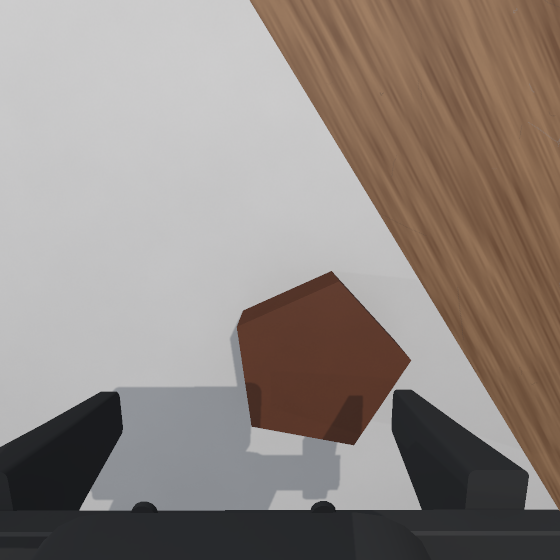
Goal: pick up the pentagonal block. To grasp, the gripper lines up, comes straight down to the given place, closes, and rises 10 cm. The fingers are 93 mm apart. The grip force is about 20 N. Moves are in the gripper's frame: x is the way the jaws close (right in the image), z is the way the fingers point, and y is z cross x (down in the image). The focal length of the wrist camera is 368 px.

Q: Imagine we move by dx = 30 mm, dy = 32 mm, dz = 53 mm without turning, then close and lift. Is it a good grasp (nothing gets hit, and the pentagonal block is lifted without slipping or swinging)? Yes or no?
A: Yes

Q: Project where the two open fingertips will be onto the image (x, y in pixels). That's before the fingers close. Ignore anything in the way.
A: (232, 411) and (418, 410)

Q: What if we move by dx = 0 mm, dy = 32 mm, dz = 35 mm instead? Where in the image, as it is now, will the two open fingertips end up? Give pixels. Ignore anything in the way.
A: (161, 434) and (366, 433)
